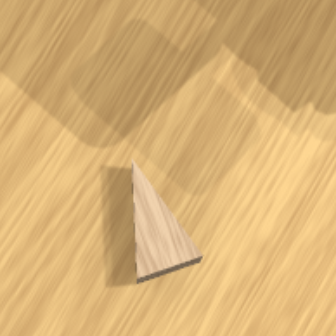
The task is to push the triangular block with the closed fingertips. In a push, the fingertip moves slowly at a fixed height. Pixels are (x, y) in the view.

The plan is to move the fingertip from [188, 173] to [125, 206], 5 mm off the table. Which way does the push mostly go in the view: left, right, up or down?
left

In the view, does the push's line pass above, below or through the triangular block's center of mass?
Above it

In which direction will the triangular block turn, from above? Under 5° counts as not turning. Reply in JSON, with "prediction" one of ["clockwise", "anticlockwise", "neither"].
{"prediction": "anticlockwise"}
